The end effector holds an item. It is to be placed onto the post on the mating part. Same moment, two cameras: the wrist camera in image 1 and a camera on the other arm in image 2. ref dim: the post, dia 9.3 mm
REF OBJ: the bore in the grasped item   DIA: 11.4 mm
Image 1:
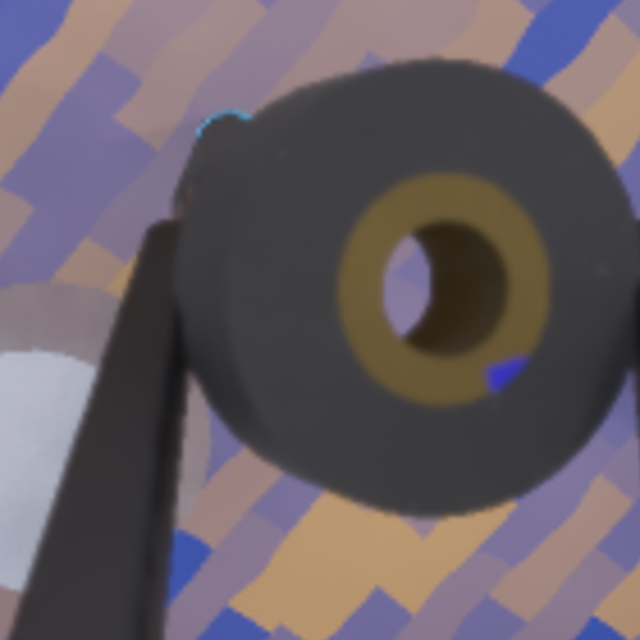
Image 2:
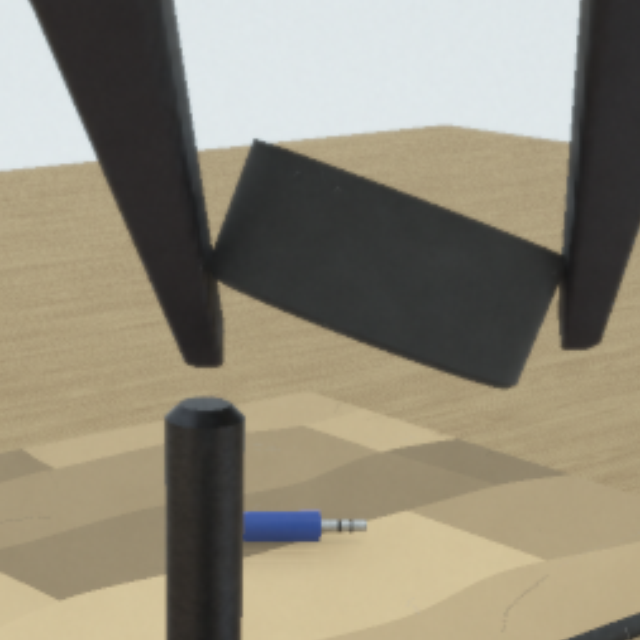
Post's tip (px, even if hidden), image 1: (189, 313)
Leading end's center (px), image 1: (373, 283)
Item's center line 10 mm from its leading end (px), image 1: (418, 286)
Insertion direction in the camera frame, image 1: [-0.08, -0.15, 0.99]
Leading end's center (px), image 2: (359, 331)
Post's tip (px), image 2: (205, 403)
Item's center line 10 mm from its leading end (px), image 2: (391, 248)
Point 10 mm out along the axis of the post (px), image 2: (205, 317)
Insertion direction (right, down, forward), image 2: [0.00, 0.92, 0.39]
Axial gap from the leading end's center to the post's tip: 7.9 mm
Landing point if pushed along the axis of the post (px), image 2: (356, 397)
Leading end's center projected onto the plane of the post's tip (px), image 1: (369, 265)
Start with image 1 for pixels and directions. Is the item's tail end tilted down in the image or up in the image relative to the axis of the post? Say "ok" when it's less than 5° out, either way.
Up
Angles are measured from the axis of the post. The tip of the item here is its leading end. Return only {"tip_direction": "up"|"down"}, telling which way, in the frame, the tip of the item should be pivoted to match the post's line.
{"tip_direction": "up"}
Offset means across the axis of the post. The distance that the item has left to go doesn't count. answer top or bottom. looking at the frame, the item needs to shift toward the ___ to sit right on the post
bottom
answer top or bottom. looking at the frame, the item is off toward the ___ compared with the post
top
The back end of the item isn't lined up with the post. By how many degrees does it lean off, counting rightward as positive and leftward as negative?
+19.3°
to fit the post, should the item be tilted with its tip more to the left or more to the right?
right
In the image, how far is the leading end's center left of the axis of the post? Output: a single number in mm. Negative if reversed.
-17.3
